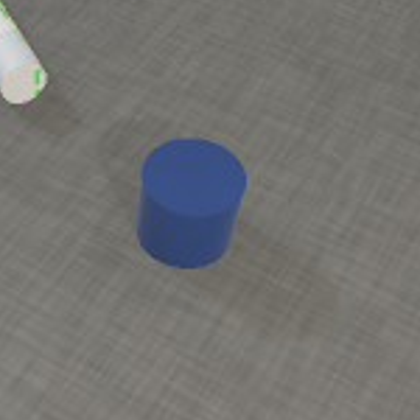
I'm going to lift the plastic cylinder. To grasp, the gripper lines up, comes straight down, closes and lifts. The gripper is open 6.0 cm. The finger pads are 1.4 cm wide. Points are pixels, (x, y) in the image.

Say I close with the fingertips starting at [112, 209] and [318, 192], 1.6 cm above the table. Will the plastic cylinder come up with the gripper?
Yes.
